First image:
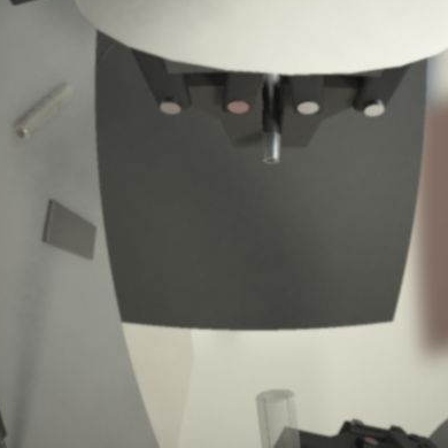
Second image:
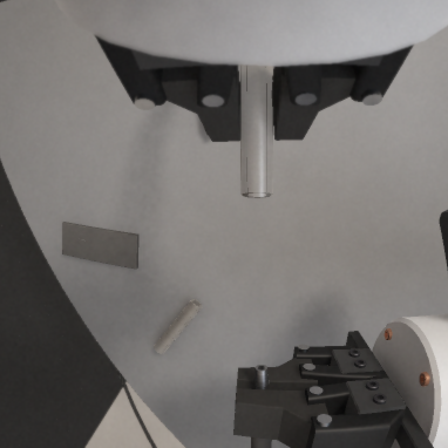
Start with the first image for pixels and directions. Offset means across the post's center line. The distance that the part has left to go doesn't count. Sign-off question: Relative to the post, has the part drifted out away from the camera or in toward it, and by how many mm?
Out away from the camera, 1 mm
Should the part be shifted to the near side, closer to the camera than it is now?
Yes
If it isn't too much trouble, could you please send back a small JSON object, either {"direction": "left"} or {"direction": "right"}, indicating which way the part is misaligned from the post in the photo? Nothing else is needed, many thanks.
{"direction": "right"}
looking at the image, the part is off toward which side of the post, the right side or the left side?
the right side
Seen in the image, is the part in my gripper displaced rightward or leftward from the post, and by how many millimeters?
Rightward, 1 mm
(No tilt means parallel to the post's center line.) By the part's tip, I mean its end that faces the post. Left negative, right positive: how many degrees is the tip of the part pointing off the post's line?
-6°
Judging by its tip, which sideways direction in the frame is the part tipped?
Left
